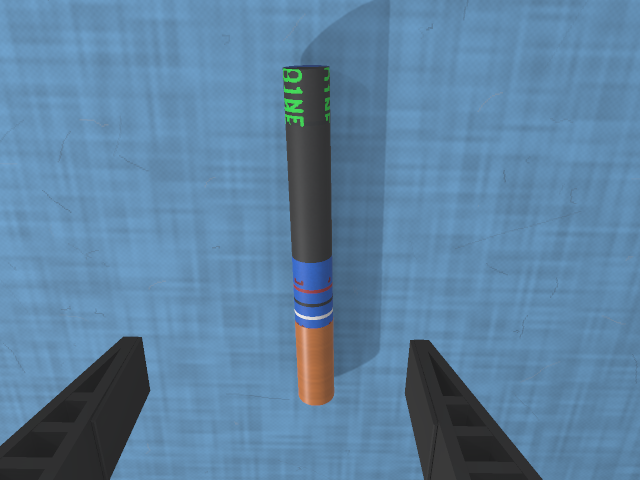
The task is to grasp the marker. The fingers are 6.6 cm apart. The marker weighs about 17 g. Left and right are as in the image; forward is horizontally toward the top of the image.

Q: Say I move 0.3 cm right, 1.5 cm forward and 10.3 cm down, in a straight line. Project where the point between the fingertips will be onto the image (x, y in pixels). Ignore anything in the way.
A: (301, 184)

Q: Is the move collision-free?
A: No

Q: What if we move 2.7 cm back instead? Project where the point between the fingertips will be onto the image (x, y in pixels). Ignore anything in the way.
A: (281, 444)

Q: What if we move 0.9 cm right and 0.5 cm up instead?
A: (313, 377)

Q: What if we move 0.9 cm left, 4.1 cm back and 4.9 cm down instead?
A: (267, 371)

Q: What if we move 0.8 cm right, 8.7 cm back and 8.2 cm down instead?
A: (314, 406)

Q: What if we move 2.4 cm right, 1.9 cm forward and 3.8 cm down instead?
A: (362, 237)

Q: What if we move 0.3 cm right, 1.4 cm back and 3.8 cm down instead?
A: (297, 329)

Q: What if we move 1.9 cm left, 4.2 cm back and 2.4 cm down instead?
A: (229, 422)
